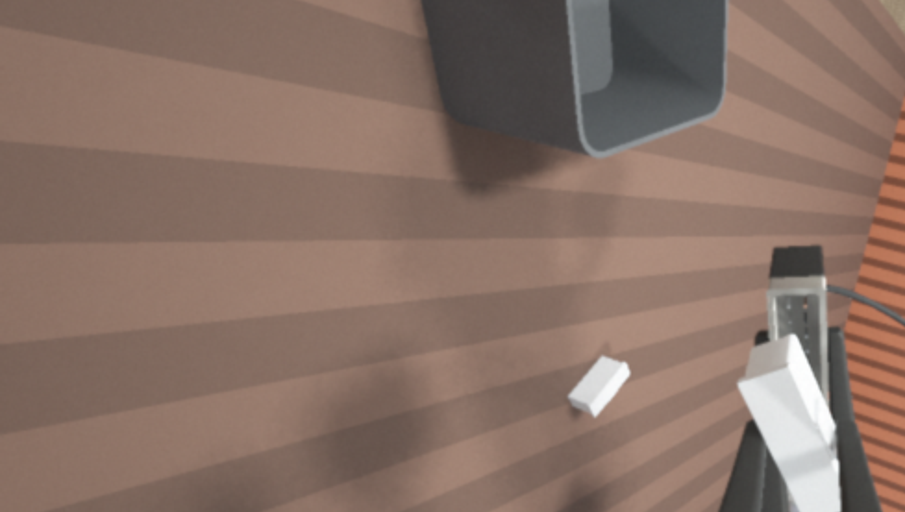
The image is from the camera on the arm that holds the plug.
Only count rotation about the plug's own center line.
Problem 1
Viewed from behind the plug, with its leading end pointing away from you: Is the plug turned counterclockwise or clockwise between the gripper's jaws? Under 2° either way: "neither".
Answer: Counterclockwise
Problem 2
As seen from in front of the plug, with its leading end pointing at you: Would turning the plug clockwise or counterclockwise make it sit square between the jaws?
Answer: Counterclockwise
